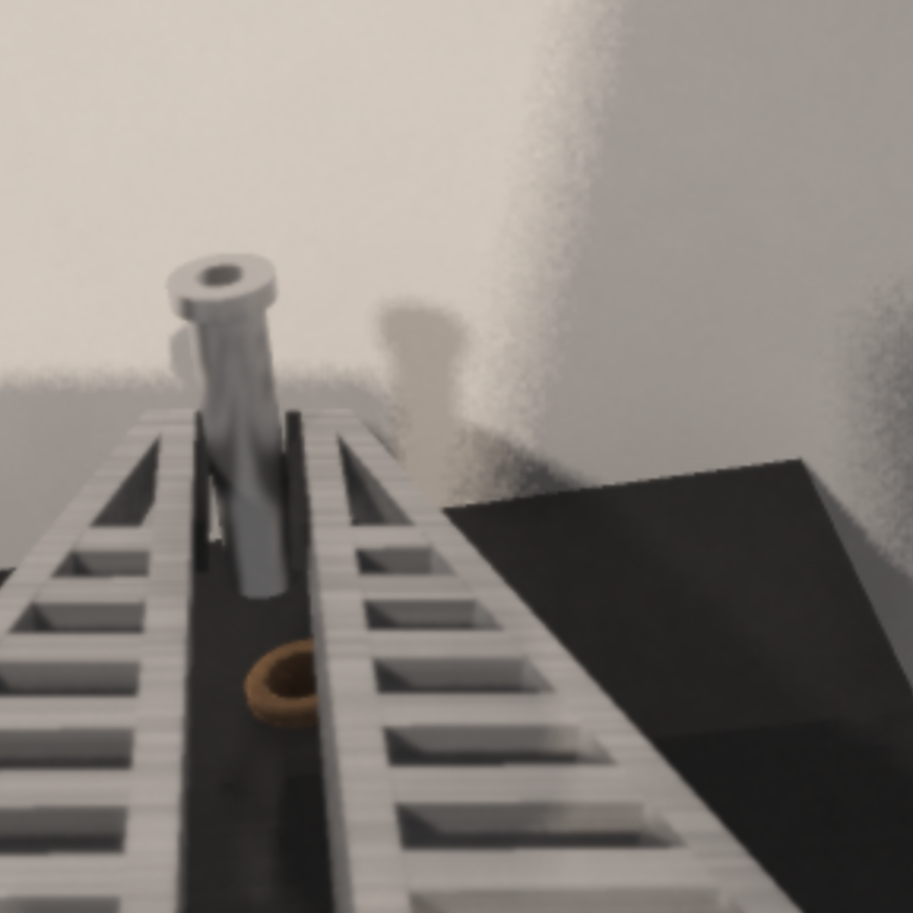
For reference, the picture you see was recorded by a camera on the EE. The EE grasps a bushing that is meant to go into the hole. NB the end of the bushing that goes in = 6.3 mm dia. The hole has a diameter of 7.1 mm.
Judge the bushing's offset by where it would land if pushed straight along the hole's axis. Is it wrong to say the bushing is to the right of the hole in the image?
Yes
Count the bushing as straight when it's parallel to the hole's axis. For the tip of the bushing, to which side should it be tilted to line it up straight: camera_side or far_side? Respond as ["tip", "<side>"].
["tip", "camera_side"]
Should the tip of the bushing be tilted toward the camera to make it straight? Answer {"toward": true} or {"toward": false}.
{"toward": true}
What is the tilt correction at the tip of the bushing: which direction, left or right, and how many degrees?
Right, 5°
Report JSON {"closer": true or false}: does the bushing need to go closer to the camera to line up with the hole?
{"closer": false}
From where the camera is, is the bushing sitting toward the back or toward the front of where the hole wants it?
front
